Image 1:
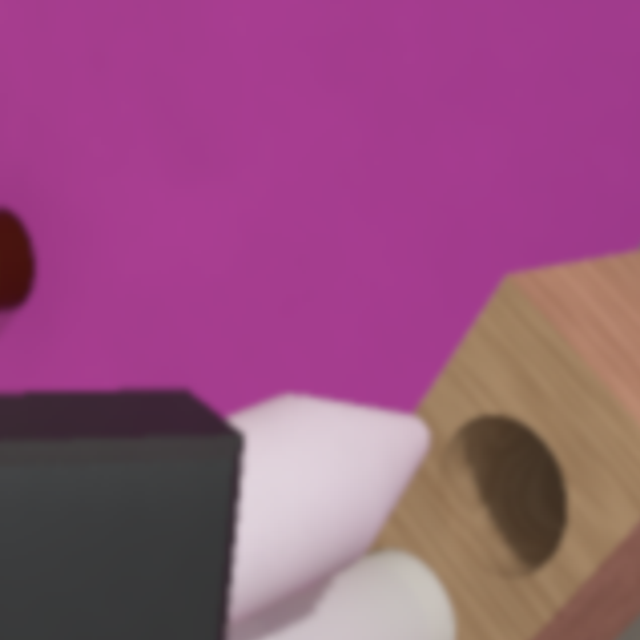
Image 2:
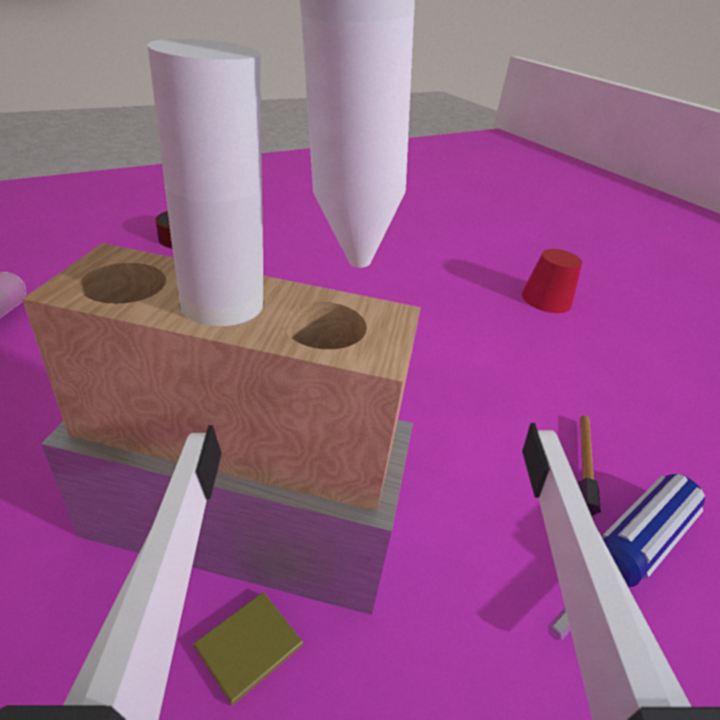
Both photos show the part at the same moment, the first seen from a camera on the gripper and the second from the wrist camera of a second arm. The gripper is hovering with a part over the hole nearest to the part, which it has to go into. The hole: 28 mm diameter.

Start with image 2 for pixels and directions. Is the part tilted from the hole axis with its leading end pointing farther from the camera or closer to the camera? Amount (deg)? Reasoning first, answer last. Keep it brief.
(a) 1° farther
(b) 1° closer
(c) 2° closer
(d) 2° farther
Leading end at (360, 262)
50 mm back along its center line: (358, 96)
If it were straight, that would be at (378, 95)
The difference has a component of 1.7 px closer to the camera
At about 0.83 px/mm, that's 1.7 / 0.83 = 2.0 mm
Its rear end leans asin(2.0 / 50) = 2° that way, so its leading end points farther from the camera
Answer: d
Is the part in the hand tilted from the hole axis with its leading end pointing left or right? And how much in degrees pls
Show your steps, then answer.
Leading end at (360, 262)
50 mm back along its center line: (358, 96)
If it were straight, that would be at (378, 95)
The difference has a component of 20.6 px left
At about 3.74 px/mm, that's 20.6 / 3.74 = 5.5 mm
Its rear end leans asin(5.5 / 50) = 6° that way, so its leading end points right
Answer: Right, 6°
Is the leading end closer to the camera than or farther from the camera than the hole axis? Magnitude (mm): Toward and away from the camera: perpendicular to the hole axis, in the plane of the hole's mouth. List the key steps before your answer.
Image 2: leading end at (360, 262), hole at (325, 324)
Image 1: leading end at (413, 436), hole at (501, 496)
Let g be the gap along the axis, d the offset away from image 2's camera, and s the offset to the right in image 2
s ≈ 9.5 mm
In image 2 it looks 21.1 mm out along the axis: 0.83 g + 0.56 d - 0.02 s = 21.1
In image 1 it looks -13.8 mm across the axis (down is positive): -0.81 d - 0.59 s = -13.8
Solving: g = 18.8 mm, d = 10.1 mm
Answer: Farther, 10.1 mm
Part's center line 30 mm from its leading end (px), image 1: (283, 495)
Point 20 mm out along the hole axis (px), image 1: (429, 523)
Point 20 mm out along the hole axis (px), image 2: (329, 270)
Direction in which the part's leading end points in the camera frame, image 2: [0.01, 0.76, 0.65]
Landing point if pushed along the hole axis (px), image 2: (354, 310)
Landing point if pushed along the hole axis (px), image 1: (481, 416)
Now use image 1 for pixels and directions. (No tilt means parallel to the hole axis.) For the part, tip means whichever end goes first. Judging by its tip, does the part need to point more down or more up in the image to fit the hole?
down
